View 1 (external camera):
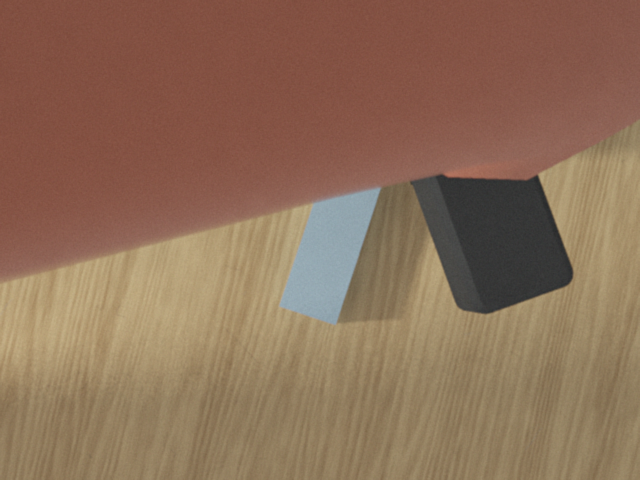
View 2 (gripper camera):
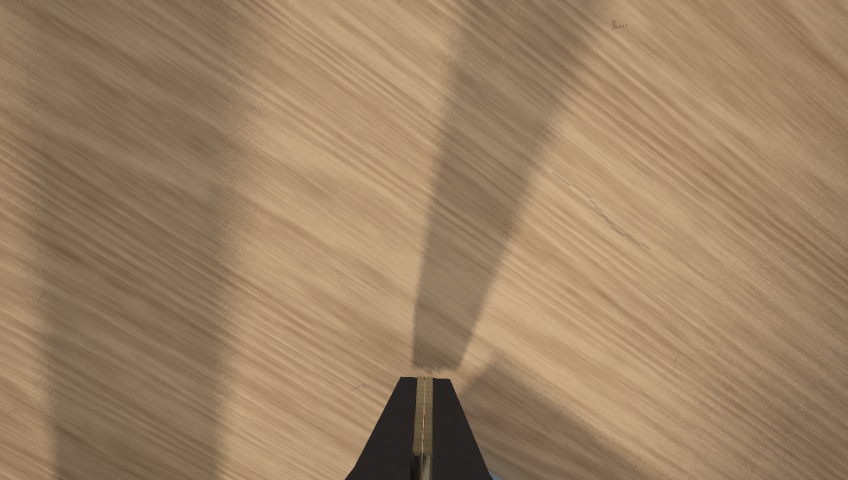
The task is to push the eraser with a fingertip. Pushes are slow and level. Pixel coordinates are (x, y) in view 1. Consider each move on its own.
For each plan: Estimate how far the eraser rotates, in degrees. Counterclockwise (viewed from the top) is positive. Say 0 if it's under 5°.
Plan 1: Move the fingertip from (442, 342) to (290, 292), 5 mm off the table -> -41
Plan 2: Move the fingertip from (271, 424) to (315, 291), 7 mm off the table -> 0
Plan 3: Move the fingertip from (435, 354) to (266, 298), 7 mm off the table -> -46
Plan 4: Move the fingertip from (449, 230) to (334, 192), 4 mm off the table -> 36
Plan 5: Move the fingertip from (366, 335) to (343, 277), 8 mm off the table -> -19
